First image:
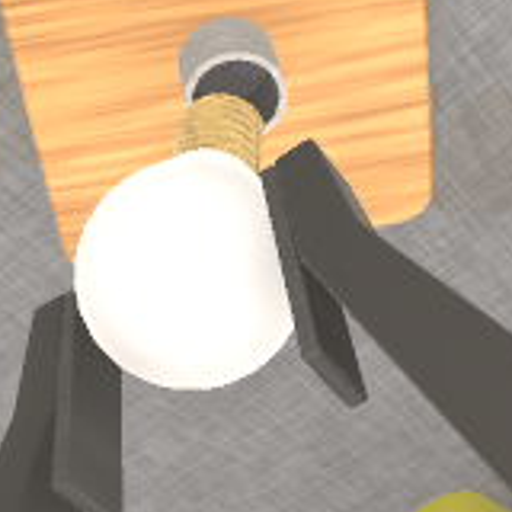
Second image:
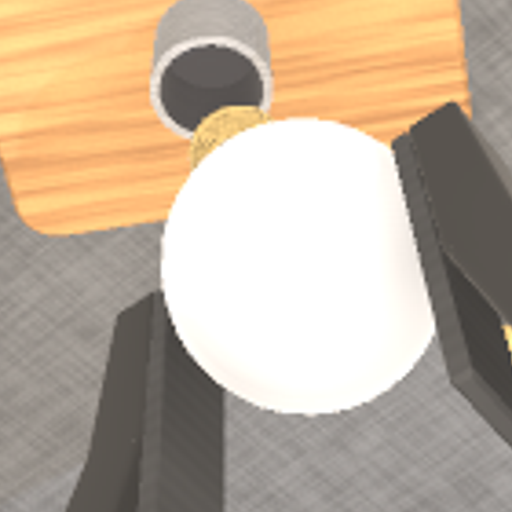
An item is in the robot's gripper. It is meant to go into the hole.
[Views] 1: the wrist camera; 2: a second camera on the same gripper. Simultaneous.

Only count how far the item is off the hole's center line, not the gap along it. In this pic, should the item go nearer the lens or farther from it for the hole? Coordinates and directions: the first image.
Farther
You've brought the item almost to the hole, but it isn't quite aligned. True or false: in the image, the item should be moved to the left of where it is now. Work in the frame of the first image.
False
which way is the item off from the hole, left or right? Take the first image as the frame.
left
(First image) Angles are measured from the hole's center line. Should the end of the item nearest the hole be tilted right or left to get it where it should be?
left
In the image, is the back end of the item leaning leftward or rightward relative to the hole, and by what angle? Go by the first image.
Leftward, 15°
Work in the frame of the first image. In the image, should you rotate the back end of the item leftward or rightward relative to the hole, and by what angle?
Rightward, 15°
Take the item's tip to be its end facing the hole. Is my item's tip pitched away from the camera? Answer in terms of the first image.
No.
